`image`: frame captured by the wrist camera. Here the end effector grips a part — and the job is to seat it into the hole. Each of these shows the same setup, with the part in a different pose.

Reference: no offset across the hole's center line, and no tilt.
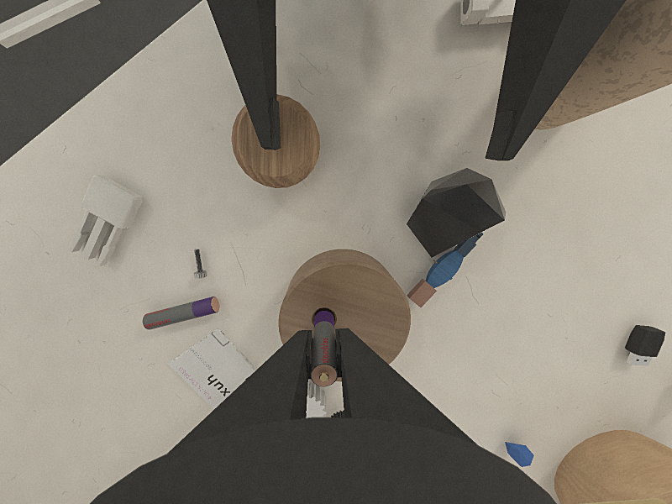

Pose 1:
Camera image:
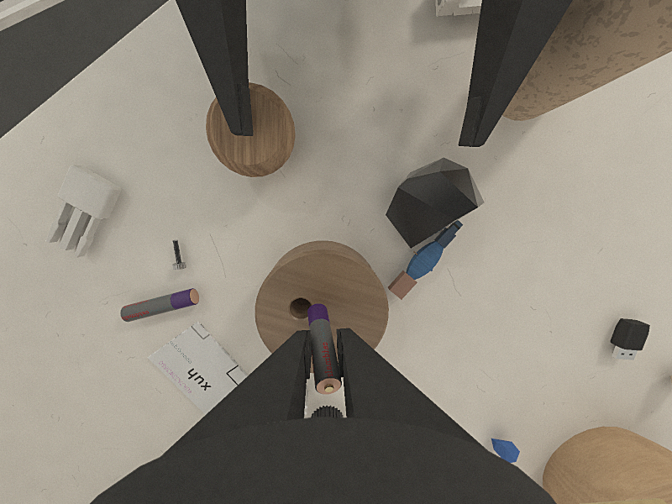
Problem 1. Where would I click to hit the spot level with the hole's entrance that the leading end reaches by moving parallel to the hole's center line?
[317, 309]
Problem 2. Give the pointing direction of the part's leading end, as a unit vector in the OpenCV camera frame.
[-0.16, -0.46, 0.87]
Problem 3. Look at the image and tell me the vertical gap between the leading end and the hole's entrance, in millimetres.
1.5 mm

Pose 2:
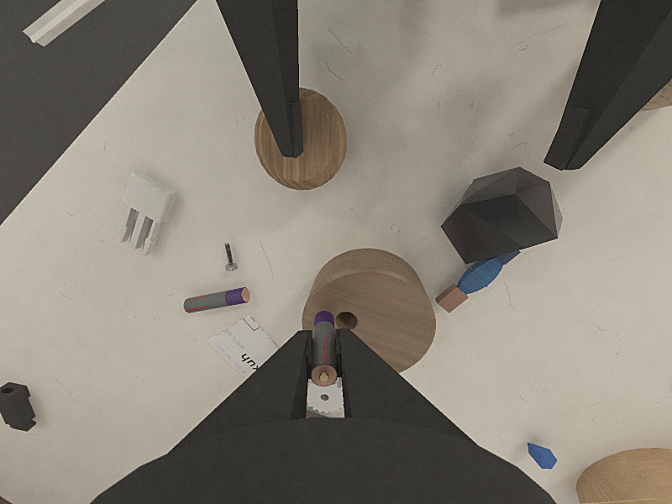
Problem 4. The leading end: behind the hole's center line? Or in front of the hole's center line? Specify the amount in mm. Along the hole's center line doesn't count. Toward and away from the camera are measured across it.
in front, 0.6 mm
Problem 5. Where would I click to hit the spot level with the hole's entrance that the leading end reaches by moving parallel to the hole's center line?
[324, 317]
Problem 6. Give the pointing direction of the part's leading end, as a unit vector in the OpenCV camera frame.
[-0.04, -0.22, 0.97]
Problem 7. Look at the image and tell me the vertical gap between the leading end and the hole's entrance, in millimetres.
1.7 mm

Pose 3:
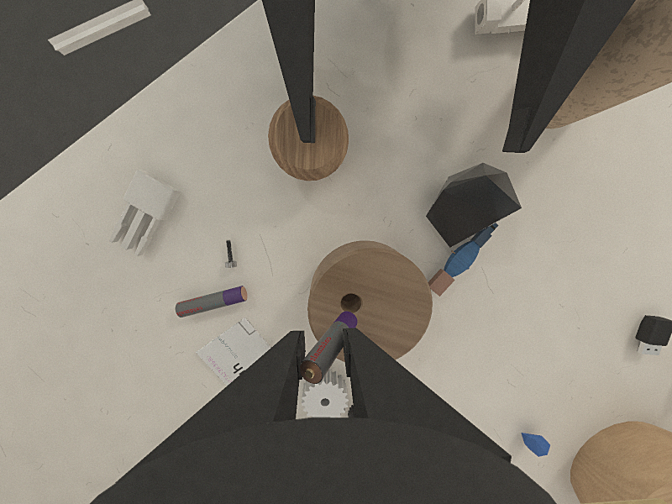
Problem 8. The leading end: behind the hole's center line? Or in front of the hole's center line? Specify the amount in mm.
behind, 4.1 mm
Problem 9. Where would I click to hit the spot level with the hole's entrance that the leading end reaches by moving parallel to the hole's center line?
[346, 311]
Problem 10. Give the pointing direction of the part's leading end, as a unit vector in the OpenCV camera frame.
[0.37, -0.21, 0.90]
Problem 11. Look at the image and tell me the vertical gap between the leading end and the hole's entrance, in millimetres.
10.4 mm

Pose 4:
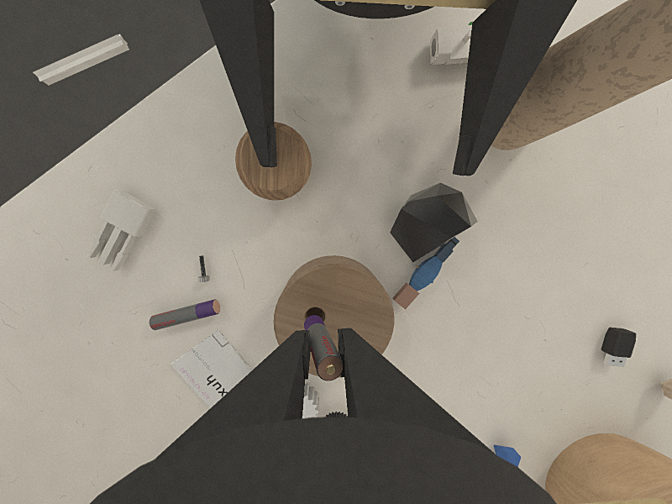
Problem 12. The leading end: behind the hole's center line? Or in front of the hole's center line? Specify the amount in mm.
in front, 2.2 mm
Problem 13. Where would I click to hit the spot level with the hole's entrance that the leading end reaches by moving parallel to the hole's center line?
[314, 313]
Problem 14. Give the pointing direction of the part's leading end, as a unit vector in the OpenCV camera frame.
[-0.23, -0.10, 0.97]
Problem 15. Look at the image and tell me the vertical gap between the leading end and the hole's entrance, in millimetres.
14.3 mm

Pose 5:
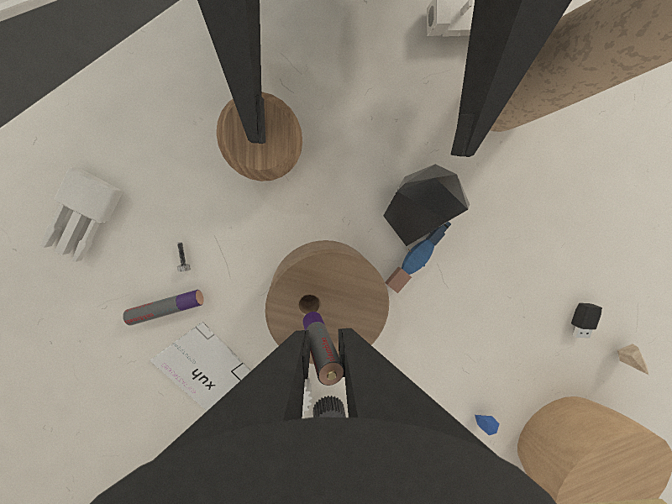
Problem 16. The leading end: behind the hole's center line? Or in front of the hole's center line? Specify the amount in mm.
behind, 4.3 mm
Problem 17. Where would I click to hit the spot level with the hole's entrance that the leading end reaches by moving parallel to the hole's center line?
[311, 312]
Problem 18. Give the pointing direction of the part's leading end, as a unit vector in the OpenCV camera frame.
[-0.25, -0.21, 0.95]
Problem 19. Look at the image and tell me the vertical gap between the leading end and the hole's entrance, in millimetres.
10.3 mm

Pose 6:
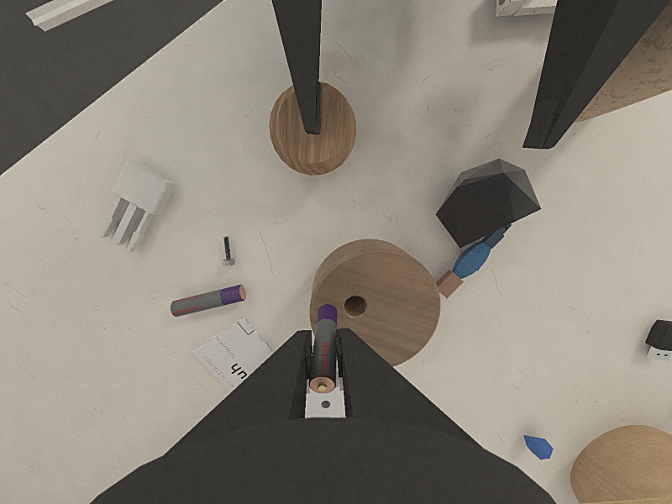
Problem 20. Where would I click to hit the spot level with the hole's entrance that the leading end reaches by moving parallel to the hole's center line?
[327, 310]
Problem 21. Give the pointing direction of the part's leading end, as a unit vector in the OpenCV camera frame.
[0.02, -0.43, 0.90]
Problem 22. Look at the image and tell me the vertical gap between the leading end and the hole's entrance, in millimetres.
1.8 mm
